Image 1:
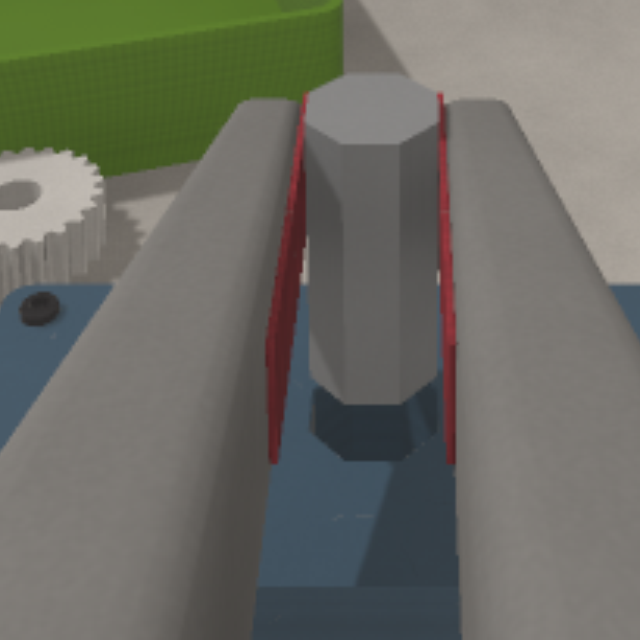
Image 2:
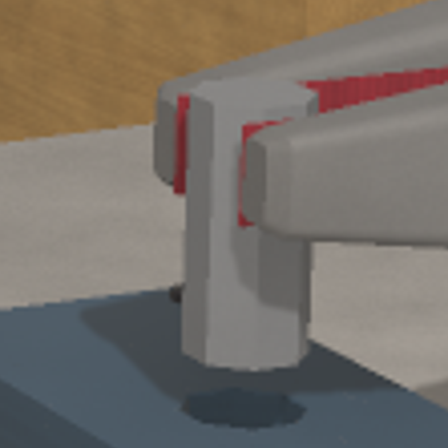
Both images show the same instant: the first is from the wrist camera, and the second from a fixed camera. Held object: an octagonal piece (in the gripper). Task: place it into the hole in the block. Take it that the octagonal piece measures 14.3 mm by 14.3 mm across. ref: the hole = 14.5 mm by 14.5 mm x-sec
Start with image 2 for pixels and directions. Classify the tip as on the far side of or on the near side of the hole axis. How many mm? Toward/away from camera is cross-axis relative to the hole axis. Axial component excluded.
0.0 mm

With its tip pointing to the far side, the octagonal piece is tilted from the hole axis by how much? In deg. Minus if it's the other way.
0
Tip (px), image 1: (374, 357)
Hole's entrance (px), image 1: (374, 409)
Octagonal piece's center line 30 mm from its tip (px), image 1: (372, 122)
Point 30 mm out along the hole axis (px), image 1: (372, 180)
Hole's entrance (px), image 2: (242, 408)
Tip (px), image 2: (244, 351)
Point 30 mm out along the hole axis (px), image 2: (251, 166)
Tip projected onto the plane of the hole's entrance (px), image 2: (242, 408)
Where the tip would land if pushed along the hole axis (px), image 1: (374, 409)
